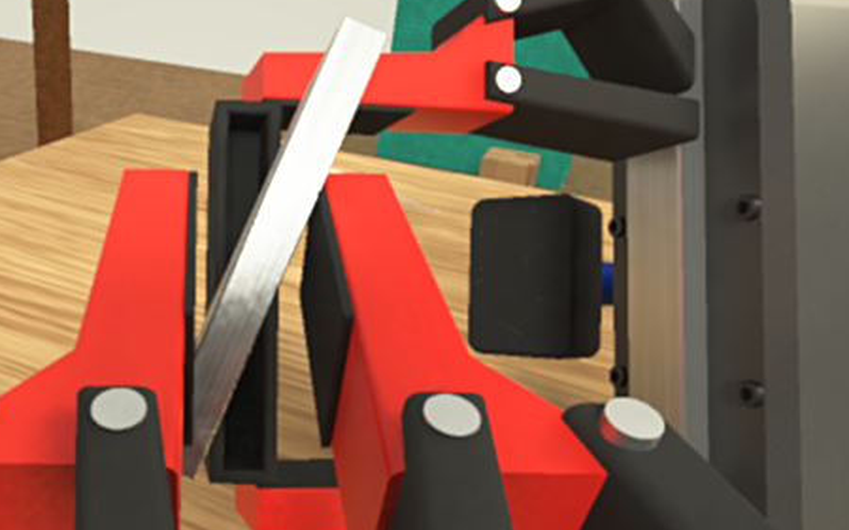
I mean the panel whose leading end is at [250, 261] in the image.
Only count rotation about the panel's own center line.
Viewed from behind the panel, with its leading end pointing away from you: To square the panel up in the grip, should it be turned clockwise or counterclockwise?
Counterclockwise

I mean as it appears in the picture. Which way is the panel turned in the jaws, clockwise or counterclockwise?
Clockwise

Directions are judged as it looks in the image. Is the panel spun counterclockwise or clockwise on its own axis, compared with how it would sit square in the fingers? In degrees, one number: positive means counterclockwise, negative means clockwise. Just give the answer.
-23
